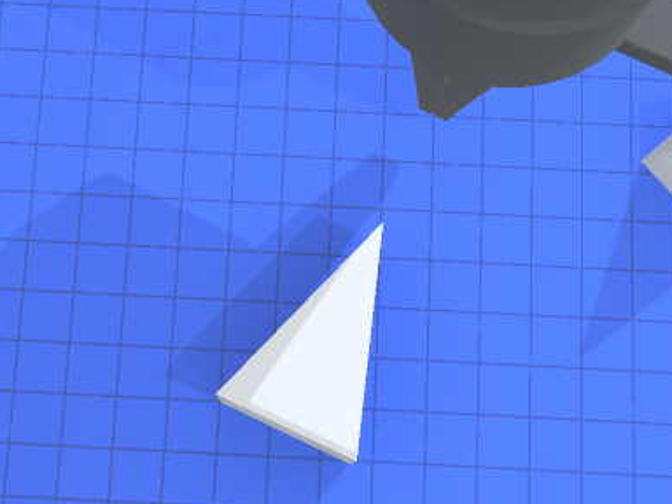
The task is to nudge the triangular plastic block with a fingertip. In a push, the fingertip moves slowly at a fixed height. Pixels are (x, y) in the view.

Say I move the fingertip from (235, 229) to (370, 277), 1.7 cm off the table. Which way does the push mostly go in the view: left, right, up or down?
right

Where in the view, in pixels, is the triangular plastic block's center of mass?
(317, 363)

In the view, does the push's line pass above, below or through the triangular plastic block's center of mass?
Above it

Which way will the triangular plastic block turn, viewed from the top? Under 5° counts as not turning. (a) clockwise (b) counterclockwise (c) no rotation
a
